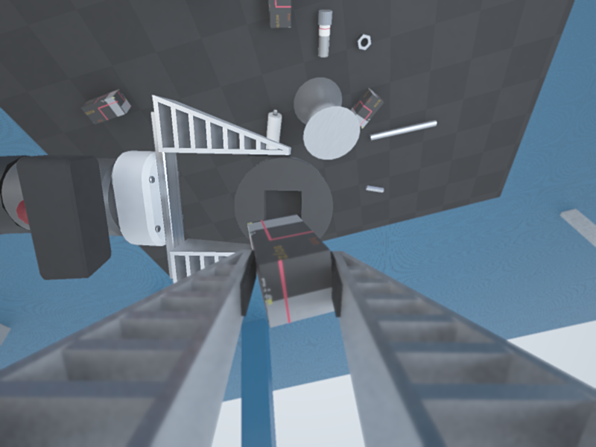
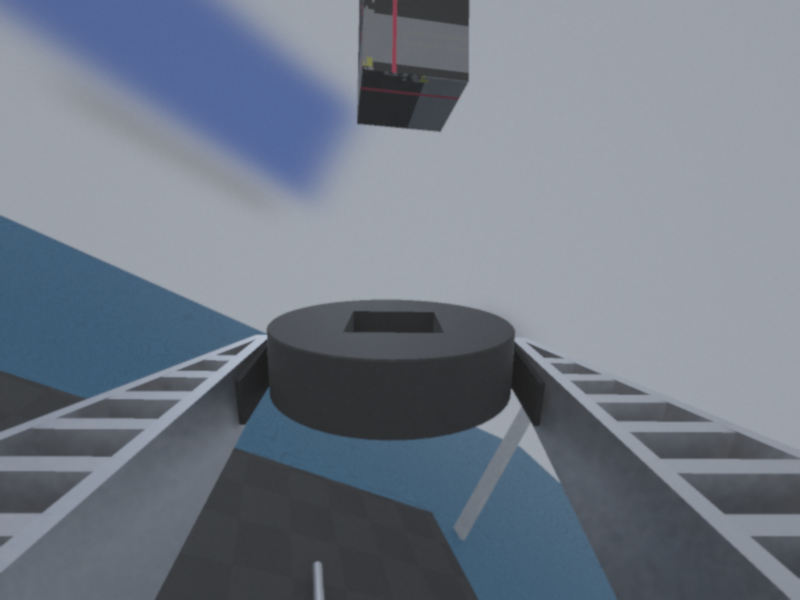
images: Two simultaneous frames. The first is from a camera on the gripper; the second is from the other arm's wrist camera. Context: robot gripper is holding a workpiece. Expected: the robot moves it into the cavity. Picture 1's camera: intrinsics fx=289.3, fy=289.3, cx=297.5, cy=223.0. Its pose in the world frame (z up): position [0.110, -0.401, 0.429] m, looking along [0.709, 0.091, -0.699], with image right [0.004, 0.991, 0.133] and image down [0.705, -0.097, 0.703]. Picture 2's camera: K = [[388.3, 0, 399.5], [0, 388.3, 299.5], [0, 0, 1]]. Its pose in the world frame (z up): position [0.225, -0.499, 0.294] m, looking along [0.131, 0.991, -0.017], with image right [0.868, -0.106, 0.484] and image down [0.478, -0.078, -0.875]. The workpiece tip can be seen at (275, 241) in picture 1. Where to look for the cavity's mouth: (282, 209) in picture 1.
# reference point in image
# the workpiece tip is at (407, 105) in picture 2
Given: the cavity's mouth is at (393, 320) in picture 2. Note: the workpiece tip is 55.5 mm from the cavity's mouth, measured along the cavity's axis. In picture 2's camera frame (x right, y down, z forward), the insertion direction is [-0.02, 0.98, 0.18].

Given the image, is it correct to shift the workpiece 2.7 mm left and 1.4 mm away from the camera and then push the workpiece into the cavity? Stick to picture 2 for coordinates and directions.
No. Swing the workpiece's tail end 13 degrees toward the camera, pivoting on its tip. Roll it 8 degrees clockwise, as seen from its tail end. Then make that move, and guide it straight in.

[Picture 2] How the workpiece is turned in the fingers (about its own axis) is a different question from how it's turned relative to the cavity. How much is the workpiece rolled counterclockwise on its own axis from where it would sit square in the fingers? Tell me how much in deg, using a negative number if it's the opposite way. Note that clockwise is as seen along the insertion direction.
+8
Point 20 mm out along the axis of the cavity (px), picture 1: (281, 216)
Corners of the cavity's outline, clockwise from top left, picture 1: (263, 190), (302, 190), (301, 227), (264, 226)
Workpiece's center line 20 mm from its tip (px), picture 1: (283, 257)
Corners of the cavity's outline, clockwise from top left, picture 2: (353, 311), (434, 311), (444, 333), (342, 332)
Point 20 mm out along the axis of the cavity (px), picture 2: (394, 248)
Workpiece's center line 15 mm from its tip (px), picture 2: (407, 47)
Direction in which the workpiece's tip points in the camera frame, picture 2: [-0.01, 1.00, -0.05]
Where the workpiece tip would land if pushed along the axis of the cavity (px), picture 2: (403, 322)
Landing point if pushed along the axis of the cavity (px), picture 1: (280, 213)
